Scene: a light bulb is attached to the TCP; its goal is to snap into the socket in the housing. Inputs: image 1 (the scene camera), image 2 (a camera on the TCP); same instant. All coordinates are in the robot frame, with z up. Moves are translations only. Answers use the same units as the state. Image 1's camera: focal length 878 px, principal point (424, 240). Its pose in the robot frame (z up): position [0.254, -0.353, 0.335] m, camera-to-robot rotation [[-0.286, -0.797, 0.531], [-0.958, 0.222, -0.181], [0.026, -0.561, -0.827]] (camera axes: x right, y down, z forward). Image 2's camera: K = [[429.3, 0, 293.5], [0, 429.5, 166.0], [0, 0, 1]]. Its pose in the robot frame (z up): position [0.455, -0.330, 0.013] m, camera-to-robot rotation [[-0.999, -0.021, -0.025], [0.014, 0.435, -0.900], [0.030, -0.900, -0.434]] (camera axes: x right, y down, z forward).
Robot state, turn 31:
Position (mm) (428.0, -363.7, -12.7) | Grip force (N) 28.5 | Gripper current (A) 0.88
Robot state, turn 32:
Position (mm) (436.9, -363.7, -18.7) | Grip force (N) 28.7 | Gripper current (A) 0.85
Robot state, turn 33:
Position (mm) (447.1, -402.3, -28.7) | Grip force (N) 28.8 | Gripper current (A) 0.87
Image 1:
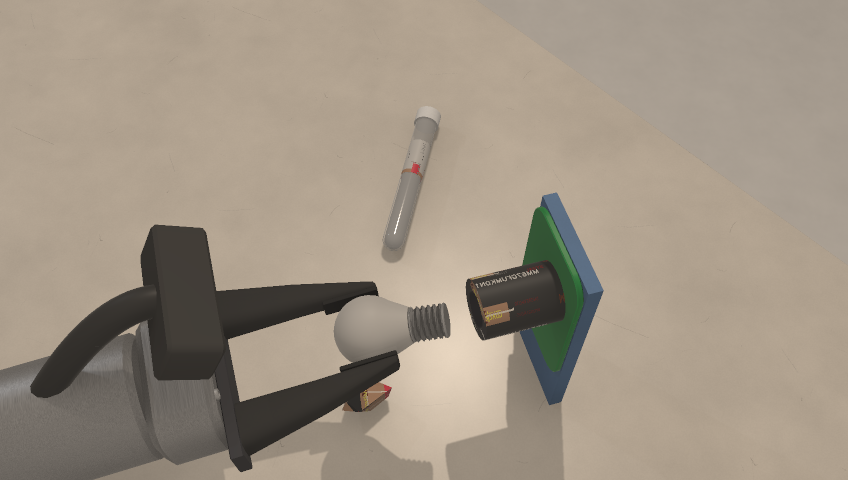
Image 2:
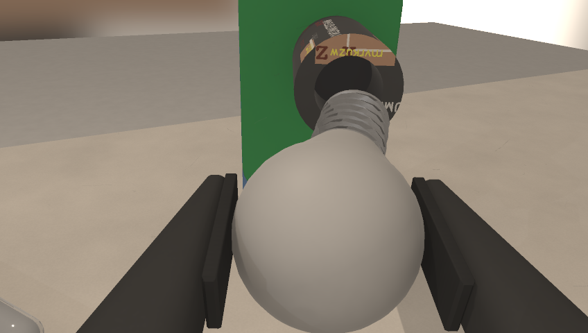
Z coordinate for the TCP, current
-28.7
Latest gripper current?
0.87 A
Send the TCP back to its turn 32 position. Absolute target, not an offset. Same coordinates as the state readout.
(436.9, -363.7, -18.7)
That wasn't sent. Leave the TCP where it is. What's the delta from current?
(0.0, 0.0, 0.0)
